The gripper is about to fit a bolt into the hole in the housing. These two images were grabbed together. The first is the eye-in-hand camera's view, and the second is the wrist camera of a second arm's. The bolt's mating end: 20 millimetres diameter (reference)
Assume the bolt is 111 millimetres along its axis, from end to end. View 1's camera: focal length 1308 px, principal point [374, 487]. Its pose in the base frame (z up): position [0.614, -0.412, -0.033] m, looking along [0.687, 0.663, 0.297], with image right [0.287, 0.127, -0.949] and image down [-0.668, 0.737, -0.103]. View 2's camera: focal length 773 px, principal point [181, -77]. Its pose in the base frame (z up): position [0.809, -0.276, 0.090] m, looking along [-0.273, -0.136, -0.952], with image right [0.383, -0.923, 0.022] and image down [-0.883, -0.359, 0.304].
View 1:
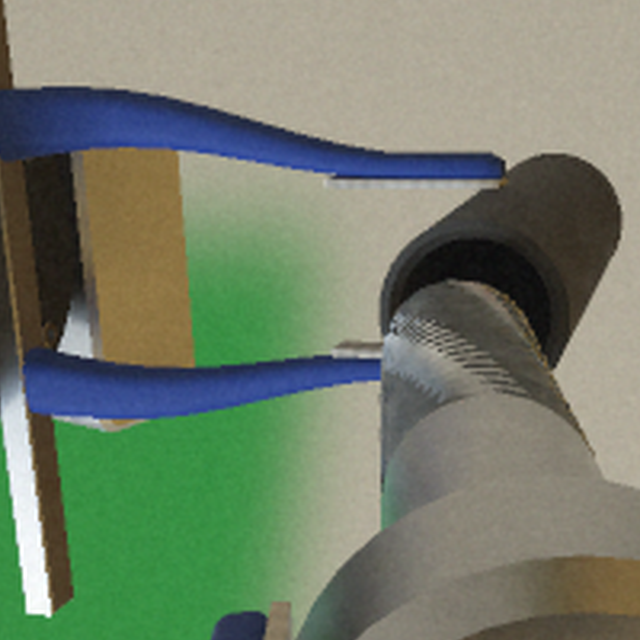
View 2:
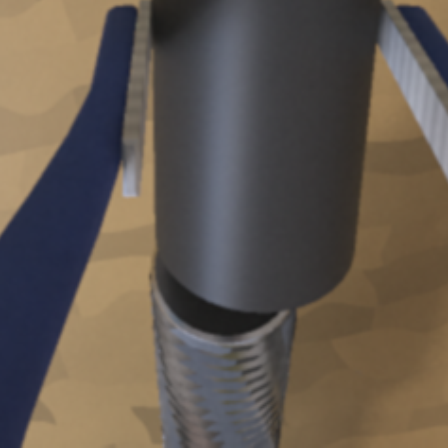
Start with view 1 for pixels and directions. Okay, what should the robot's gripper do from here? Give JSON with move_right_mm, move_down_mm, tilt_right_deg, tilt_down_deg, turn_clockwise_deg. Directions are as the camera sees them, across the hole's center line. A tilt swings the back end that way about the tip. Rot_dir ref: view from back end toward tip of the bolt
{"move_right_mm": 1.0, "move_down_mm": -3.8, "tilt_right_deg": -14, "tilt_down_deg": 2, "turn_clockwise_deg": 0}
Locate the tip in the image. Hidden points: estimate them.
[457, 353]
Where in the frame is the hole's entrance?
[472, 317]
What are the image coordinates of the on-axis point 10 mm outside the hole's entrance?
[457, 334]
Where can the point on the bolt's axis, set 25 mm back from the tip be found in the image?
[468, 404]
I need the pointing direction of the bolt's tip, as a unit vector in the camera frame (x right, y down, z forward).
[0.01, -0.32, 0.95]
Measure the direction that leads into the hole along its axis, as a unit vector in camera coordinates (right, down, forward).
[0.26, -0.34, 0.91]
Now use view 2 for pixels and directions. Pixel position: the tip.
[224, 265]
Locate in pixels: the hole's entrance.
[254, 230]
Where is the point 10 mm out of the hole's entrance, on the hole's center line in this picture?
[251, 289]
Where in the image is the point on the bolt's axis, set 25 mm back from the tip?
[222, 358]
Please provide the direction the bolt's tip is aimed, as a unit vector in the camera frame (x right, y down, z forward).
[-0.02, -0.81, -0.58]
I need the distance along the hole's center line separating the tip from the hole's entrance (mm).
5
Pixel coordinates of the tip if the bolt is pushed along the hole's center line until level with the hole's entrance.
[225, 237]
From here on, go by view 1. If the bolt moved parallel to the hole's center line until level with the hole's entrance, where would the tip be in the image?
[464, 344]
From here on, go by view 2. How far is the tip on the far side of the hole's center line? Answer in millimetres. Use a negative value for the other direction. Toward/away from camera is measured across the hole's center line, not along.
-2
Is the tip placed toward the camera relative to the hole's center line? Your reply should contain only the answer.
Yes
